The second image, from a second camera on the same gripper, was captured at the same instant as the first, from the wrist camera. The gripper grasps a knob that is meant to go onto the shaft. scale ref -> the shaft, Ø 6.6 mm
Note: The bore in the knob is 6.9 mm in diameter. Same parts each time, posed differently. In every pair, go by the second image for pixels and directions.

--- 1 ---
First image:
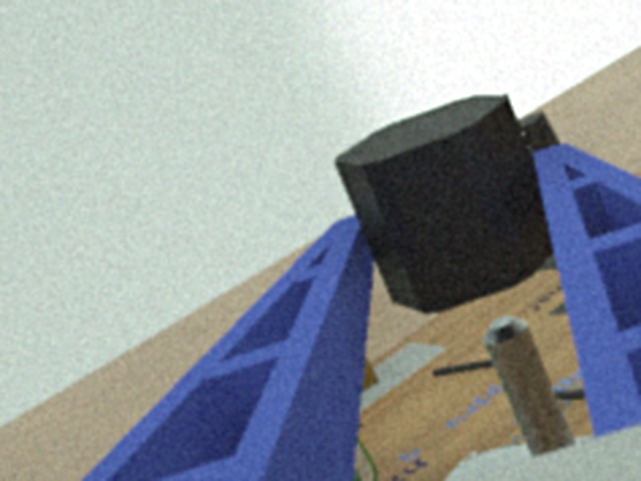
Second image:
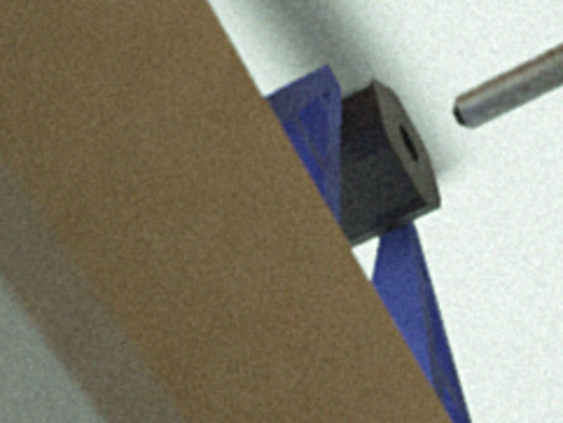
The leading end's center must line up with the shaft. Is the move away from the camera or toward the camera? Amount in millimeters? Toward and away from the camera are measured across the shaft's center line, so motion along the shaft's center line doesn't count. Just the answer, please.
Away, 1.6 mm

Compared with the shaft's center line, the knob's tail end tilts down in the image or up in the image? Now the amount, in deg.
Up, 1°

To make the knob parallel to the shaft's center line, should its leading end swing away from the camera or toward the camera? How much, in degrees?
0°

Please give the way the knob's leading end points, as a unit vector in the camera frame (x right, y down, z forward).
[0.88, -0.41, -0.21]

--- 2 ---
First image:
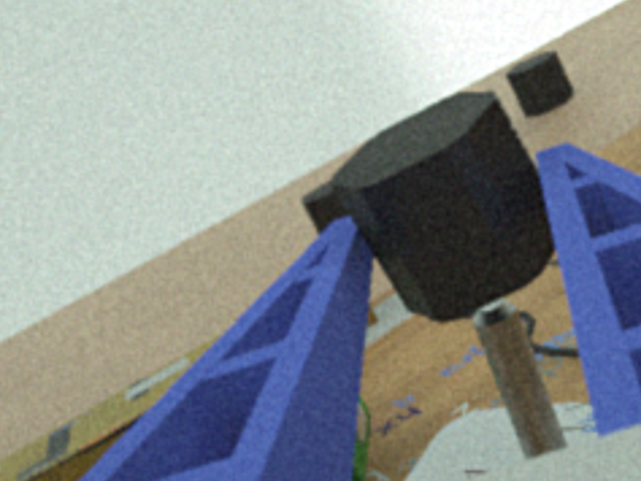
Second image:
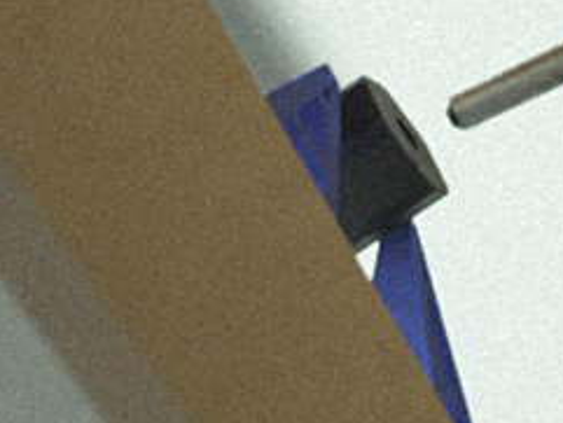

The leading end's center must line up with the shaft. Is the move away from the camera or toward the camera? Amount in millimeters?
Away, 4.3 mm

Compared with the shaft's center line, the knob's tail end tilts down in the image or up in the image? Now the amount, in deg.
Down, 9°

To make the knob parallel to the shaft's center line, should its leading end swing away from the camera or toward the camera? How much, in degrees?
Away, 1°

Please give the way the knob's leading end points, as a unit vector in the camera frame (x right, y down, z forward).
[0.82, -0.55, -0.17]

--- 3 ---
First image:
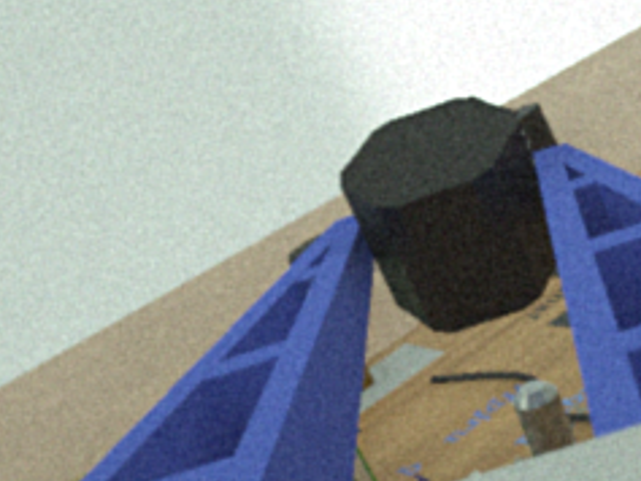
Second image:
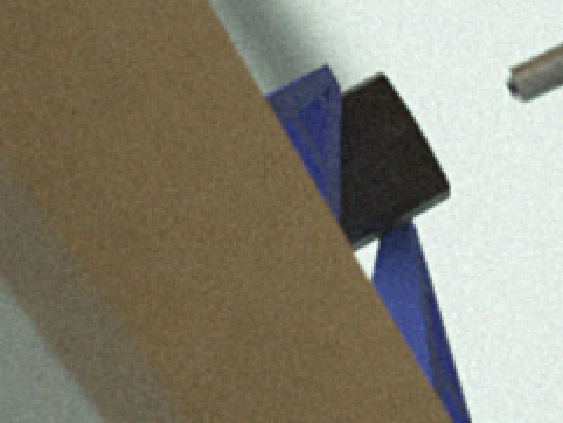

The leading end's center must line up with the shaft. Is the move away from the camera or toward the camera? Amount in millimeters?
Toward, 3.9 mm

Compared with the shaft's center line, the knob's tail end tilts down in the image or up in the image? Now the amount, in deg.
Down, 5°

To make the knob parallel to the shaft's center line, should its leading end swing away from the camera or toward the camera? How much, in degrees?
Toward, 14°

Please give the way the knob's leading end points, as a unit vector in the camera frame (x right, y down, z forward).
[0.87, -0.50, 0.07]

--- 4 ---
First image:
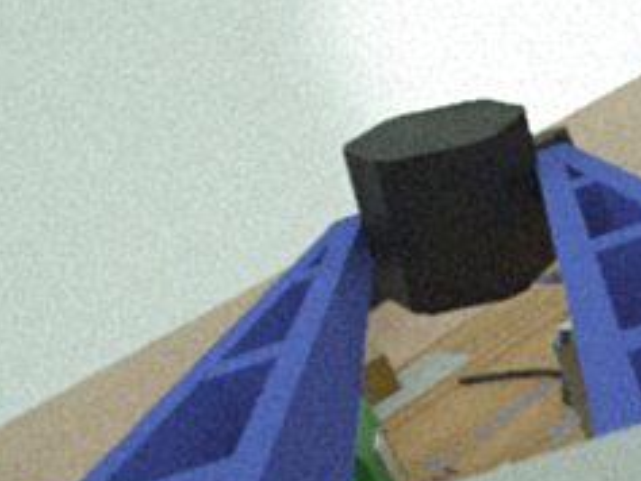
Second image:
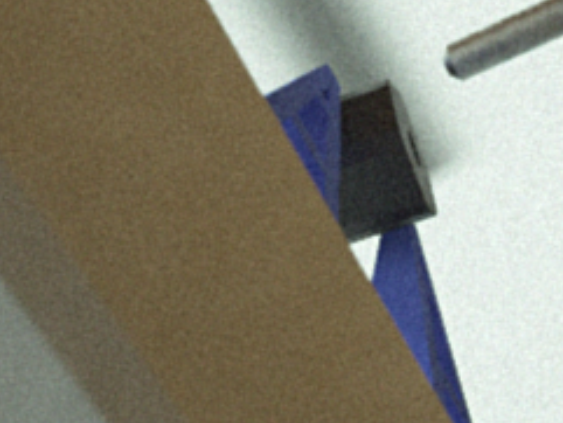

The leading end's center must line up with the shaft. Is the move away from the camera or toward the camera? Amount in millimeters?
Toward, 3.8 mm

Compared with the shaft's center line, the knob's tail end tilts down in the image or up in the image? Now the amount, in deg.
Up, 5°

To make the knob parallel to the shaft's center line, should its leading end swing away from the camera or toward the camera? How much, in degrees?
Toward, 6°

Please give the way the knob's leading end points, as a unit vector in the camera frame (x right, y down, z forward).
[0.94, -0.32, -0.11]

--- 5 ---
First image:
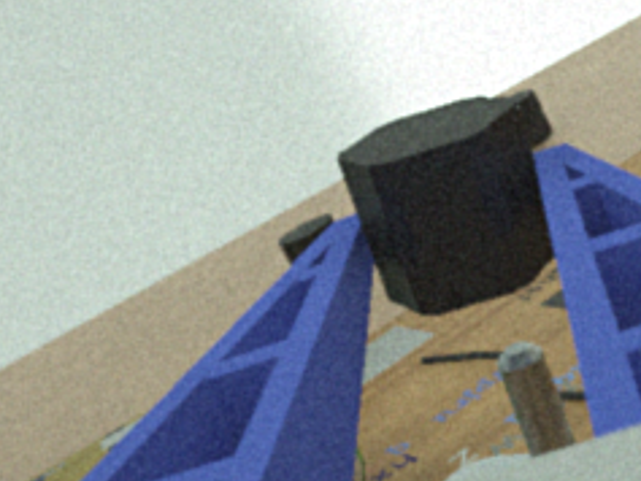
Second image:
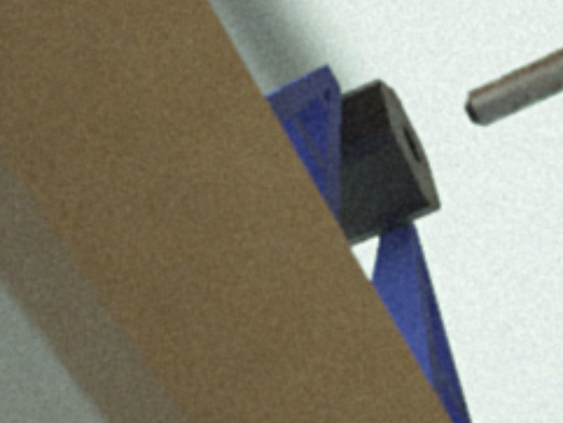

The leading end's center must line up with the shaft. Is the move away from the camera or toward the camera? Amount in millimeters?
Toward, 3.9 mm

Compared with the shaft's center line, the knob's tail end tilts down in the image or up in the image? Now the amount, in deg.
Up, 1°

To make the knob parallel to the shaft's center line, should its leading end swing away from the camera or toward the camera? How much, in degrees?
0°

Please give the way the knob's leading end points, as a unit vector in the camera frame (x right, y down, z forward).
[0.91, -0.39, -0.16]
